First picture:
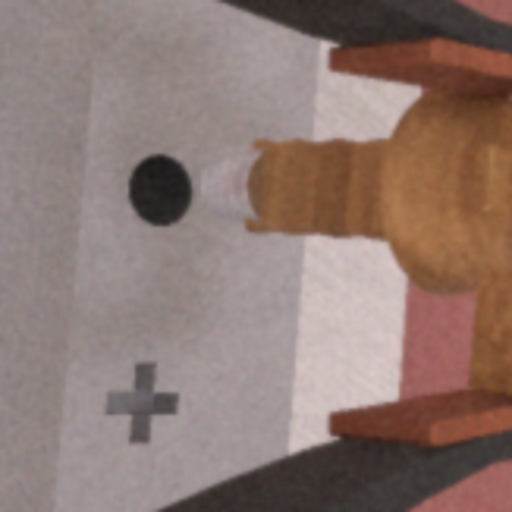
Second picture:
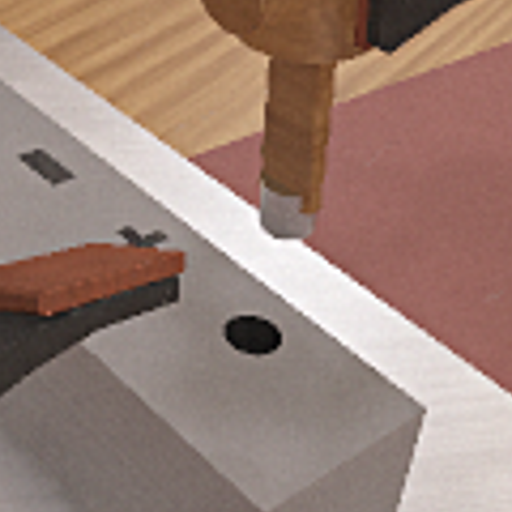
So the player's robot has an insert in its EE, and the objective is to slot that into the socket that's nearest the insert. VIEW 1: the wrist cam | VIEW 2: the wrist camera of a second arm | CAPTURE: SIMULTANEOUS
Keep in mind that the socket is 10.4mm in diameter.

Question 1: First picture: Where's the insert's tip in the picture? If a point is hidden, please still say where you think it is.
(229, 185)

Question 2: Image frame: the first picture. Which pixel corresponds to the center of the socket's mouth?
(161, 190)

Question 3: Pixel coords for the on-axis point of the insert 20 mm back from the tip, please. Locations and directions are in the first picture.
(337, 188)

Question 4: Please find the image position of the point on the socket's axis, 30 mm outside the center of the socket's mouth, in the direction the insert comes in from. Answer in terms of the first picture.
(291, 184)

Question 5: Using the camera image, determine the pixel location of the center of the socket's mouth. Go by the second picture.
(252, 334)

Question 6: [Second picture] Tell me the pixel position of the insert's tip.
(287, 224)

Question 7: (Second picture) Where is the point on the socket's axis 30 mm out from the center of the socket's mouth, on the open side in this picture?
(280, 193)

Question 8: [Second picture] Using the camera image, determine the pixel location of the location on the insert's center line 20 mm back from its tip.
(296, 124)

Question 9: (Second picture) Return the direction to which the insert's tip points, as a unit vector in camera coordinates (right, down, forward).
[-0.03, 0.87, 0.49]

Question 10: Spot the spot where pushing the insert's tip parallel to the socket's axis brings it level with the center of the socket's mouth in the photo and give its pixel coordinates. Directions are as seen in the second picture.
(266, 325)

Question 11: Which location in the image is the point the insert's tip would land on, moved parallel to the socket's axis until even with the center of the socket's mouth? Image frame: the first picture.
(137, 189)

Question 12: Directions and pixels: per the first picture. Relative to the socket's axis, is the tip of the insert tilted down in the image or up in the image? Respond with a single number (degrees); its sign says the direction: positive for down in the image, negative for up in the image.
-3

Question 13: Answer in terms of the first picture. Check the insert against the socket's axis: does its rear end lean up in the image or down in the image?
Down

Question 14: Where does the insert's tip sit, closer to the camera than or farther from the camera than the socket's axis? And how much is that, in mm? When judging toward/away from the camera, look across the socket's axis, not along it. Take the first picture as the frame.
4 mm closer

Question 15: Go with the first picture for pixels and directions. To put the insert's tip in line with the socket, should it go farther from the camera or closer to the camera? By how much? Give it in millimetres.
4 mm farther

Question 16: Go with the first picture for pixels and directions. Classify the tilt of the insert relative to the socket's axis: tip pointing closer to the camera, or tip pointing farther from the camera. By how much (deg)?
5 degrees closer

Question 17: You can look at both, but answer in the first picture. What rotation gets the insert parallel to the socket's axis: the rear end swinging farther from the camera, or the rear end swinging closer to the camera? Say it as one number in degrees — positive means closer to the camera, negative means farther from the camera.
+5

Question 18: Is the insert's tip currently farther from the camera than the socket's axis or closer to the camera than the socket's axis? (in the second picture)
Farther

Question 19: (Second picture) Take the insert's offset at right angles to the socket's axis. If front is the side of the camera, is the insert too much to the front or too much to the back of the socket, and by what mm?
Too much to the back, 3 mm.
